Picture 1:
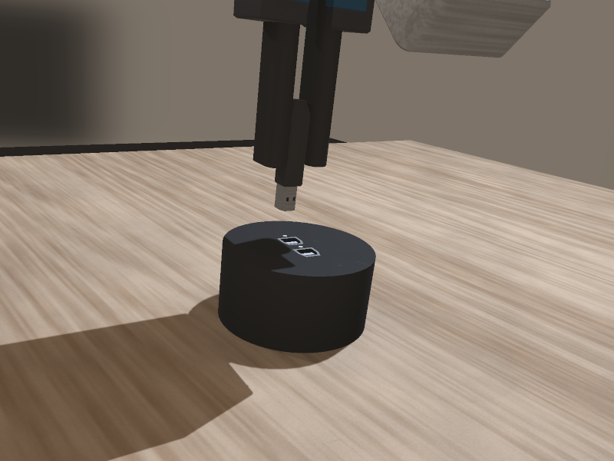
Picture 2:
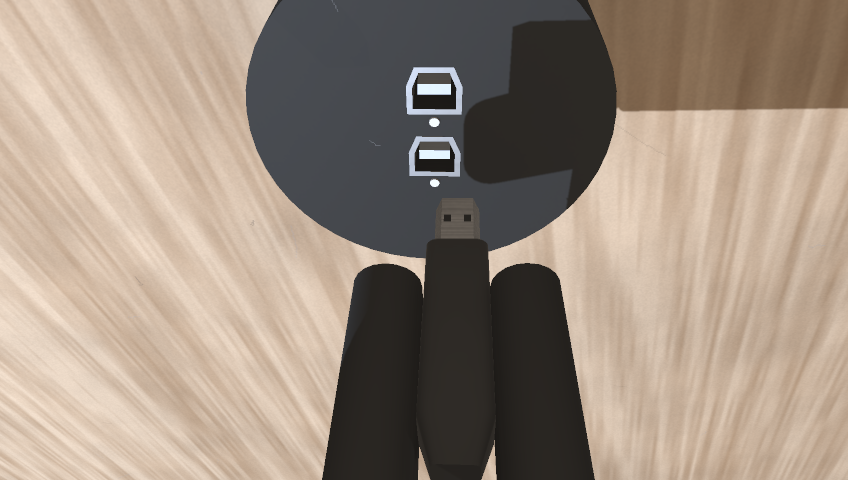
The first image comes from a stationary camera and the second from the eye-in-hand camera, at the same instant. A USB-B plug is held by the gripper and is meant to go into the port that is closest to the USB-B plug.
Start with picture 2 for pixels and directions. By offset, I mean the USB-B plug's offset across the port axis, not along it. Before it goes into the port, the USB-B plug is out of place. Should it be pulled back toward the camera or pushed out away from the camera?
Pulled back
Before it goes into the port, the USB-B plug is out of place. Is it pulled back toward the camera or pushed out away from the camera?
Pushed out
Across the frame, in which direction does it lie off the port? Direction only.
right
